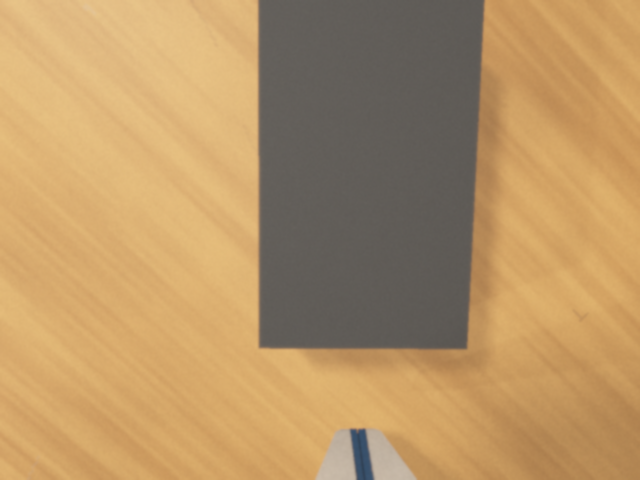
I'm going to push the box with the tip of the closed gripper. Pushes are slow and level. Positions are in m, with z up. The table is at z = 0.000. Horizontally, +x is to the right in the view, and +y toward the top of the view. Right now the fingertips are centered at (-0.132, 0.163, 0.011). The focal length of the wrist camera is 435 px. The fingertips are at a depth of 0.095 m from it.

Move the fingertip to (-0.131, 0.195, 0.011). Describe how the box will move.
It slides along with almost no turn.

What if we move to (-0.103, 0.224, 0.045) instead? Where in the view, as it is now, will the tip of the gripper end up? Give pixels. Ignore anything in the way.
(613, 126)
